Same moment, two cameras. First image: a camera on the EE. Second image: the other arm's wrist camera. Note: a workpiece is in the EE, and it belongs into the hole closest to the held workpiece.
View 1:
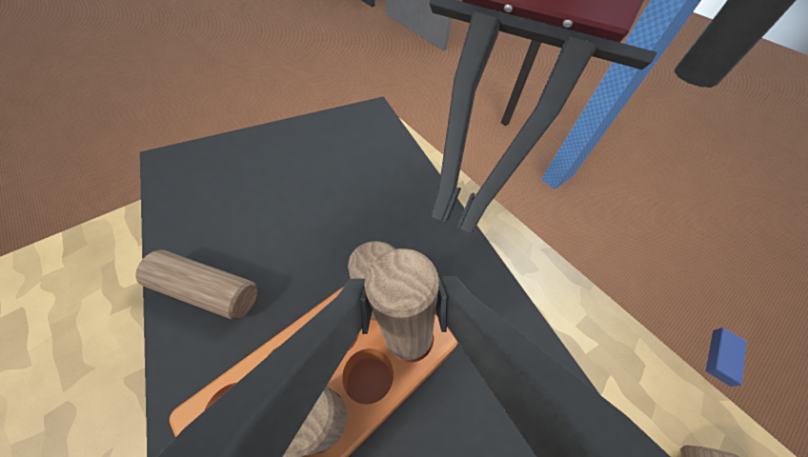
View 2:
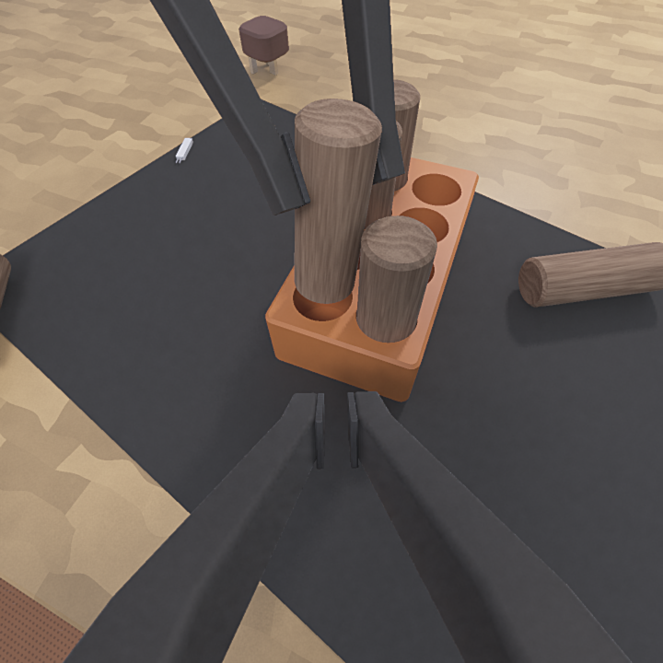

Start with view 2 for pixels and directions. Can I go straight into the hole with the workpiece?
No. Swing the workpiece's top 5° to the left and 3° nearer to the camera, pivoting on its bottom. Shift the workpiece 1 mm to the left and 2 mm nearer to the camera. Then guide it straight in.
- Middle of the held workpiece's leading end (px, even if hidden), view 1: (408, 334)
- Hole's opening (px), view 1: (410, 337)
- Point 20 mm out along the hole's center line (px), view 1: (412, 328)
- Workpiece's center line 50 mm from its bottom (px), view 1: (404, 307)
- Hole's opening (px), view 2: (322, 296)
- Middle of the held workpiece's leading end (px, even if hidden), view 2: (324, 282)
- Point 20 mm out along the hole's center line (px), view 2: (321, 271)
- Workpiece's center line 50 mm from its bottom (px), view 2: (331, 200)
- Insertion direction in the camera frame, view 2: [0.01, 0.55, 0.84]
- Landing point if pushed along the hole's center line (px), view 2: (324, 293)
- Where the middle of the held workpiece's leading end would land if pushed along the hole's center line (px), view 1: (407, 338)

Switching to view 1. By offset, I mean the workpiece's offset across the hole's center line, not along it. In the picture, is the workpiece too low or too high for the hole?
It's too low in the picture.

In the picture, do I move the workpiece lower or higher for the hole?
Move it higher in the picture.

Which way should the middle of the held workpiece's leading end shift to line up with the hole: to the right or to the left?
Right

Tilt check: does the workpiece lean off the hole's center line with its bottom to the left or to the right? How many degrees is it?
Right, 6°
